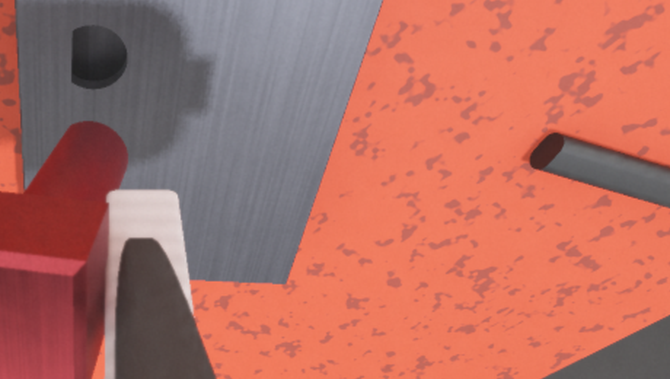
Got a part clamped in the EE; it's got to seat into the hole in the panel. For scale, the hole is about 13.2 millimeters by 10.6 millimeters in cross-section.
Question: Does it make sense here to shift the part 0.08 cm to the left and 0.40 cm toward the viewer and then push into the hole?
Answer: No. Swing the part's back end 11 degrees to the right and 10 degrees away from the viewer, pivoting on its leading end. Twist it 3 degrees clockwise, as seen from its back end. Then make that move, and push it straight in.
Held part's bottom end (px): (91, 156)
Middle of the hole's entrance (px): (92, 58)
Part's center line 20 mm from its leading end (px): (57, 219)
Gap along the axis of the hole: 2.64 cm
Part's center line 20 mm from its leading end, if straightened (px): (85, 244)
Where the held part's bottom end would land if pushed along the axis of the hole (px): (96, 77)
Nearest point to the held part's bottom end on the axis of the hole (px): (87, 135)
